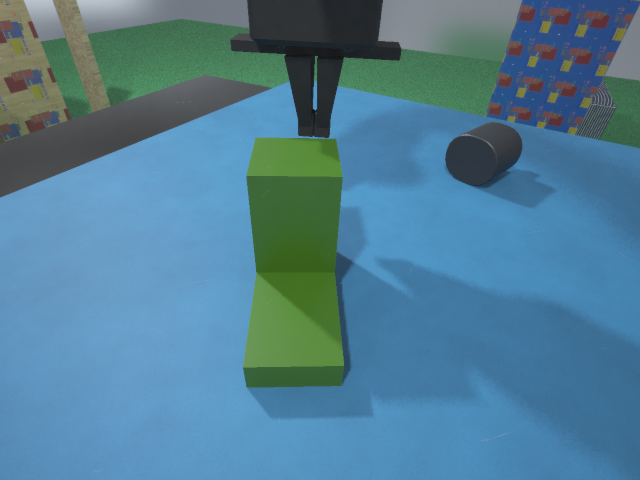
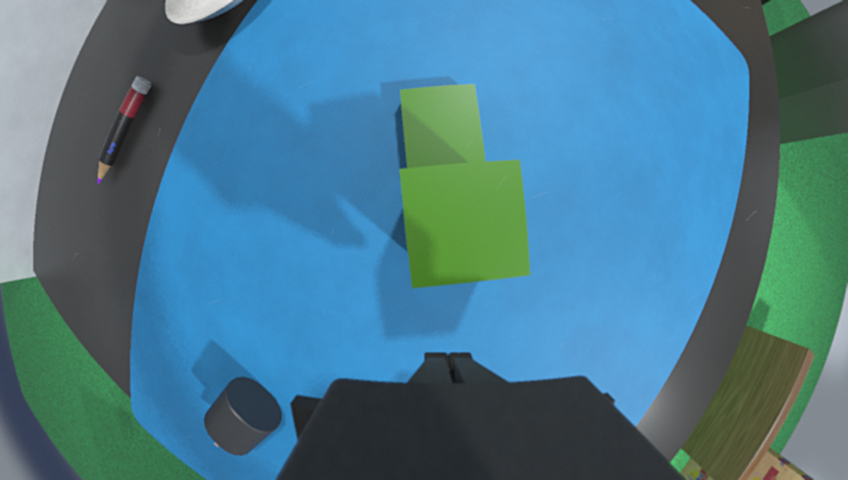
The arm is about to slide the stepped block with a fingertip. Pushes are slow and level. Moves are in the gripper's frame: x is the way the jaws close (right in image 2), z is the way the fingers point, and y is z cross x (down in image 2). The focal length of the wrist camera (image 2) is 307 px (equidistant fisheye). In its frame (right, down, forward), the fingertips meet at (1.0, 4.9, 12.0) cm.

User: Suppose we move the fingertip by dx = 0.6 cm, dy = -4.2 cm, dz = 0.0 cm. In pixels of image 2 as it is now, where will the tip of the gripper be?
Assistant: (466, 259)

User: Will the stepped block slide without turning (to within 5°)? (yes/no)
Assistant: yes
